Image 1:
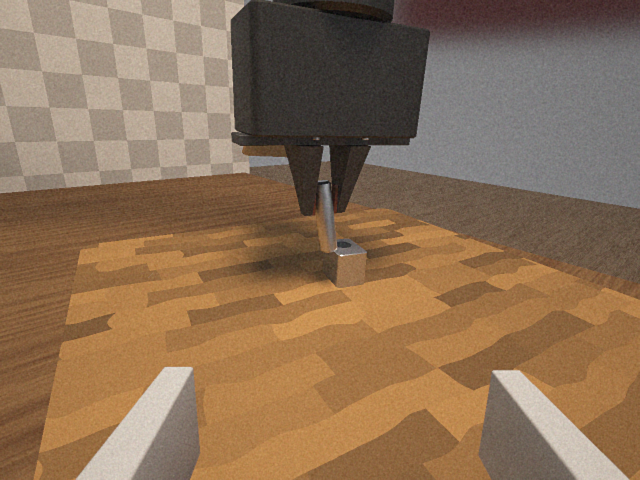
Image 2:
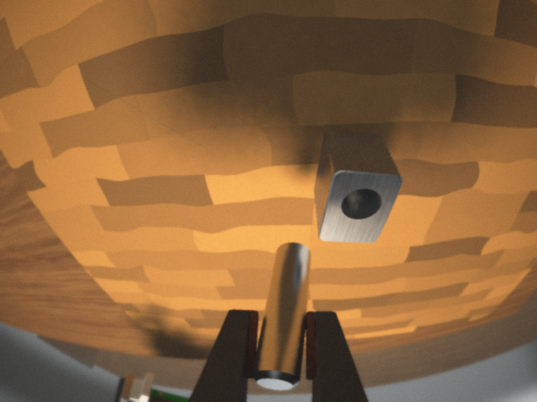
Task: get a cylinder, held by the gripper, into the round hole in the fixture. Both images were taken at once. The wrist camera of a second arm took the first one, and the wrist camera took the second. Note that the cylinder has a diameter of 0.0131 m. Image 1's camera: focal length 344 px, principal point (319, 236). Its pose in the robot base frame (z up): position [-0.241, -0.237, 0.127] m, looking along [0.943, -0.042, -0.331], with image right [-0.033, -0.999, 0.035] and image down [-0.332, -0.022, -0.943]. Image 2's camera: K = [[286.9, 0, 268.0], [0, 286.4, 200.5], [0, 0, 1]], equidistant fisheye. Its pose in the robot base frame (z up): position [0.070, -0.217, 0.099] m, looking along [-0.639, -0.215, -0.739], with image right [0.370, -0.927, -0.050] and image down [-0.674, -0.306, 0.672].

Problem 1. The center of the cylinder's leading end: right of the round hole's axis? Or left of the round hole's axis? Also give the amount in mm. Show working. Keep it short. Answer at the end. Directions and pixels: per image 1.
Tip at (328, 250), round hole at (342, 244)
Gap along the axis ≈ 5.2 mm
Pushed straight in, it lands at (328, 257)
Its miss has a component of 13.6 px left
Scale that way ≈ 1.29 px/mm
Offset = 13.6 / 1.29 = 10.5 mm
So: 10.5 mm left
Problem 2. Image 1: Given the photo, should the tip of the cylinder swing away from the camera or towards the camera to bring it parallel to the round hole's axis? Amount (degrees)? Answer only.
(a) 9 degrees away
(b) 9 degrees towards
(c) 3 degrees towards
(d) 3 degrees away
d
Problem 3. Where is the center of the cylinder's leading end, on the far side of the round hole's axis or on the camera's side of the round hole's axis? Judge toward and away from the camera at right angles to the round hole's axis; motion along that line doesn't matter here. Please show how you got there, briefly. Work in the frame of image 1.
Image 1: tip at (328, 250), round hole at (342, 244)
Image 2: tip at (293, 251), round hole at (361, 204)
Let g be the gap along the axis, d the offset away from image 1's camera, and s the offset to the right in image 1
s ≈ -10.6 mm
In image 1 it looks -5.0 mm out along the axis: 0.94 g + 0.35 d + 0.01 s = -5.0
In image 2 it looks -28.5 mm across the axis (right is positive): 0.78 d + 0.63 s = -28.5
Solving: g = 5.2 mm, d = -28.0 mm
So: Camera's side
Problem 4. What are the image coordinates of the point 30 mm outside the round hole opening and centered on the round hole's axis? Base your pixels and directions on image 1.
(345, 209)
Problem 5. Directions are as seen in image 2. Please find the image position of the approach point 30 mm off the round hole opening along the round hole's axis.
(379, 278)
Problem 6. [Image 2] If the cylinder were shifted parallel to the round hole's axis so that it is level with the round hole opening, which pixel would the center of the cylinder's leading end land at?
(293, 241)
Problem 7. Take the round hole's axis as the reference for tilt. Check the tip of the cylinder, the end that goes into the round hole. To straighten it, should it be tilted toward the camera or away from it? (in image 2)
Toward the camera
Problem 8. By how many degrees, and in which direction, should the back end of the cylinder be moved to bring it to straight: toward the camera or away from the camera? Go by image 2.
8°, away from the camera
